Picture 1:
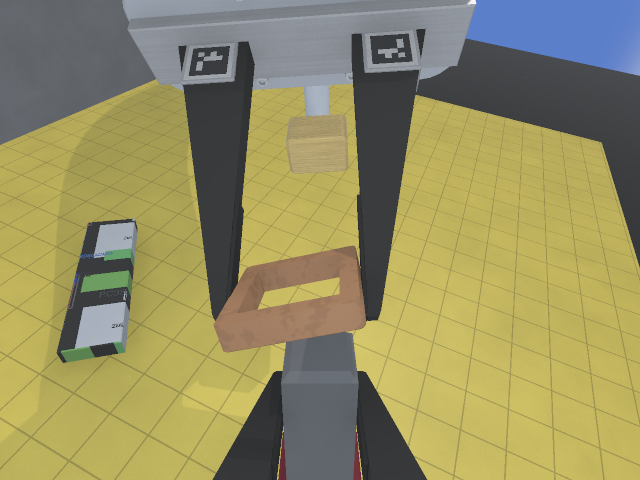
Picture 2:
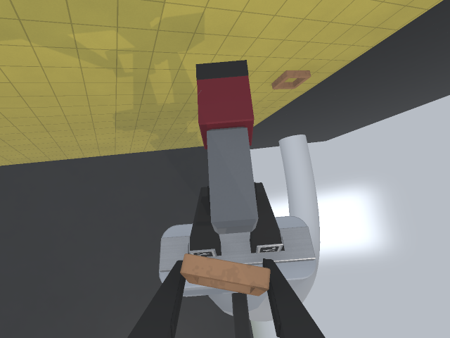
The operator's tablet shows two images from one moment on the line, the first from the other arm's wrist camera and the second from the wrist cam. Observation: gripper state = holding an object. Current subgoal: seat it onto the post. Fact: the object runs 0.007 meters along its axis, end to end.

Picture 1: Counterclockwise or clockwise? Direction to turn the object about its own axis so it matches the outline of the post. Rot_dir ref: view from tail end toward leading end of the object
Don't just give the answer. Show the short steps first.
Across its leading end, its midline runs from [239, 315] to [363, 292]
Matched to the post, that would run from [239, 317] to [362, 291]
So it's rolled about 3° clockwise
Answer: Counterclockwise
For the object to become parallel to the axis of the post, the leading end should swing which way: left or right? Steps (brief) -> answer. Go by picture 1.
Leading end at [300, 304]
10 mm back along its center line: [289, 267]
If it were straight, that would be at [299, 268]
The difference has a component of 9.9 px left
At about 4.28 px/mm, that's 9.9 / 4.28 = 2.3 mm
Its tail end leans asin(2.3 / 10) = 13° that way, so its leading end points right
Answer: Left
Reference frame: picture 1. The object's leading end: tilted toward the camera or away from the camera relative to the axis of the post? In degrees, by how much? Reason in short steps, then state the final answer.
Leading end at [300, 304]
10 mm back along its center line: [289, 267]
If it were straight, that would be at [299, 268]
The difference has a component of 2.4 px away from the camera
At about 2.1 px/mm, that's 2.4 / 2.1 = 1.1 mm
Its tail end leans asin(1.1 / 10) = 6° that way, so its leading end points toward the camera
Answer: Toward, 6°
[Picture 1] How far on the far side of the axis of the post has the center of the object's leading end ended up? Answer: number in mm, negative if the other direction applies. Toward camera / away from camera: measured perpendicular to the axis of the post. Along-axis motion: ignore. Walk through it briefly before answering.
Picture 1: leading end at [300, 304], post at [319, 350]
Picture 2: leading end at [226, 268], post at [235, 229]
Let g be the gap along the axis, d the offset away from picture 1's camera, and s the offset to the right in picture 1
s ≈ -4.8 mm
In picture 1 it looks 10.7 mm out along the axis: 0.75 g + 0.66 d + 0.02 s = 10.7
In picture 2 it looks 14.6 mm out along the axis: 0.98 g - 0.19 d = 14.6
Solving: g = 14.8 mm, d = -0.5 mm
Answer: -0.5
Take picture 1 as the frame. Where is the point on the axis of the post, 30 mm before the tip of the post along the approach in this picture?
[319, 247]
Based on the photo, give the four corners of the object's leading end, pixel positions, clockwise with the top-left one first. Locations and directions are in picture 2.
[184, 252], [271, 268], [260, 280], [192, 267]
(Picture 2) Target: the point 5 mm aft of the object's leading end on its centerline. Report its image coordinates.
[224, 281]
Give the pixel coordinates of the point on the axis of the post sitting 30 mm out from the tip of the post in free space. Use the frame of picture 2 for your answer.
[242, 310]
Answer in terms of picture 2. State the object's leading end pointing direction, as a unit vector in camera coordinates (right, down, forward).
[0.17, -0.85, 0.49]
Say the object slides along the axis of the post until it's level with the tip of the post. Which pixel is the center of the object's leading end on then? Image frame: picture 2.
[224, 231]
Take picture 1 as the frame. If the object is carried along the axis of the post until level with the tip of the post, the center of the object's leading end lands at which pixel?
[301, 352]
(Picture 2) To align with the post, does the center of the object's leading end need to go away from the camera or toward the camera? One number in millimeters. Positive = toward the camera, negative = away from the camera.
+0.7
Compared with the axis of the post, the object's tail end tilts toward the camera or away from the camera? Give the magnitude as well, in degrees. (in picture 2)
Toward, 6°
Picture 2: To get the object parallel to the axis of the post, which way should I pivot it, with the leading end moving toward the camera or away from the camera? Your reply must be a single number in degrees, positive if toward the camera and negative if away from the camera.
+6
